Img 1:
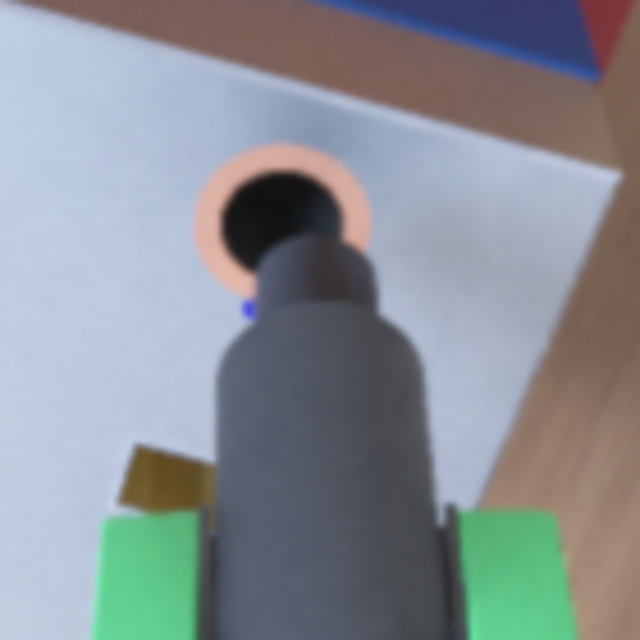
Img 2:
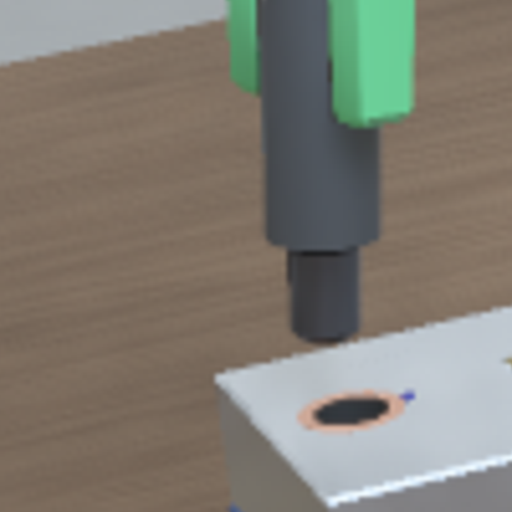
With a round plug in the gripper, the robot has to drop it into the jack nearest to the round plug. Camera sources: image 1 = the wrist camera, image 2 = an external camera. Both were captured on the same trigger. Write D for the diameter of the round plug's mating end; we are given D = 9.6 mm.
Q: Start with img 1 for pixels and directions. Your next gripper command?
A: Tilt the round plug's rear end 8° nearer to the camera, pivoting on its tip. Shift the round plug 2.5 mm to the left and 0.8 mm further from the camera. Then push it straight in.
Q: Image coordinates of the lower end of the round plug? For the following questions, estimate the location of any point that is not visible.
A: (315, 275)
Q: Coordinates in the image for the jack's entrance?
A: (281, 225)
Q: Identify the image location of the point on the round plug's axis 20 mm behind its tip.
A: (322, 437)
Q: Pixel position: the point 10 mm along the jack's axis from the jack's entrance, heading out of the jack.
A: (283, 284)
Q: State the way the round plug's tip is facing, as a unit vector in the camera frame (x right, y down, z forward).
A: [0.00, -0.66, 0.75]
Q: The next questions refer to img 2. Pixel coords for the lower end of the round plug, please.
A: (325, 337)
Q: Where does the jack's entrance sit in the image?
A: (351, 411)
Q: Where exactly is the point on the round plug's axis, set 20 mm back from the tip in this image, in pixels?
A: (322, 191)
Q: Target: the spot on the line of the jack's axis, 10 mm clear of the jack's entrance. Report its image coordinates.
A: (342, 341)
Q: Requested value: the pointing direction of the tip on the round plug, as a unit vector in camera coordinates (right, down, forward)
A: [0.01, 0.96, 0.27]
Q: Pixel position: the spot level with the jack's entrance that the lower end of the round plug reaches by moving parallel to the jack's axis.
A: (335, 409)
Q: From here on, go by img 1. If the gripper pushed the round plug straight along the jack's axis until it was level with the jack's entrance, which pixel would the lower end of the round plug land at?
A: (312, 215)
